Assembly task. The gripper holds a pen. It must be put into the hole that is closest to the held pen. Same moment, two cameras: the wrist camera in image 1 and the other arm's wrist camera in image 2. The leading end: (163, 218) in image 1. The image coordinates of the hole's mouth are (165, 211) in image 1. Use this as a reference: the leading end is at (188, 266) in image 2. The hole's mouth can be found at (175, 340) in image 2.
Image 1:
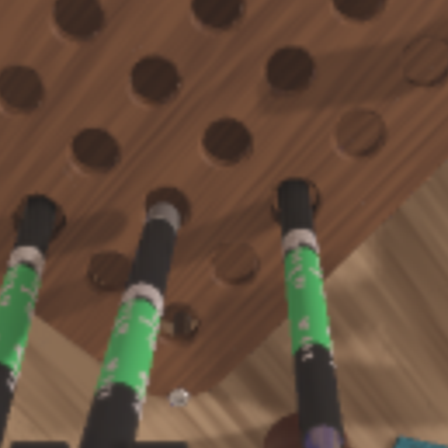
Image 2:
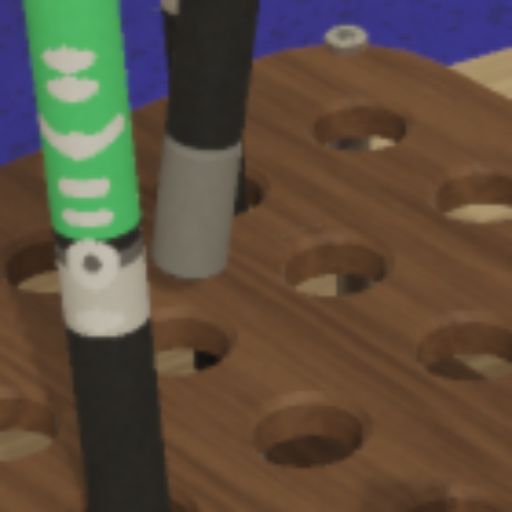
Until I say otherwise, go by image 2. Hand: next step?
Tilt the pen's back end 10° left, pivoting on its leading end. Move the pen 2 mm left. Then guide it straight in.
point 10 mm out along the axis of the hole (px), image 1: (164, 229)
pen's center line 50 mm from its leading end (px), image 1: (147, 284)
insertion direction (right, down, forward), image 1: [0.00, -0.60, 0.80]
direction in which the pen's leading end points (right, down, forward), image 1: [0.03, -0.45, 0.89]
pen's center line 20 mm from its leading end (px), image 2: (209, 81)
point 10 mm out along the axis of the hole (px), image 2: (166, 253)
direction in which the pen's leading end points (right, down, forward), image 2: [-0.14, 0.76, 0.63]
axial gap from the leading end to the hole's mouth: 8 mm
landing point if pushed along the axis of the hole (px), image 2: (195, 339)
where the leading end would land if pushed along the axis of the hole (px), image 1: (164, 202)
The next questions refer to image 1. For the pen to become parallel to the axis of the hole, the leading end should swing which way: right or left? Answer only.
left
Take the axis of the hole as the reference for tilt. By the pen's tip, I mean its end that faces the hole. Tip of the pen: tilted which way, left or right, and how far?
2° to the right
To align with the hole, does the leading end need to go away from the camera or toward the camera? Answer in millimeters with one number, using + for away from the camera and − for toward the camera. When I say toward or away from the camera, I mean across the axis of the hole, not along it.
+2
